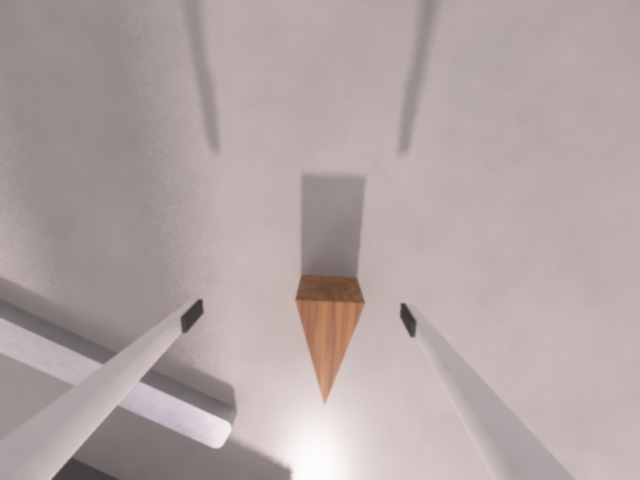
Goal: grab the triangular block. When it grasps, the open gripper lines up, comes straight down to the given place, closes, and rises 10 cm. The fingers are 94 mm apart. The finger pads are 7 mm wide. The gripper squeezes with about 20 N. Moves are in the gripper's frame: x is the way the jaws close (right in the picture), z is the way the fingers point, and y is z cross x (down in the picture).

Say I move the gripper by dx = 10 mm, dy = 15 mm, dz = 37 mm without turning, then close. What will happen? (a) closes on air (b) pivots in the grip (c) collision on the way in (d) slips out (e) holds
e
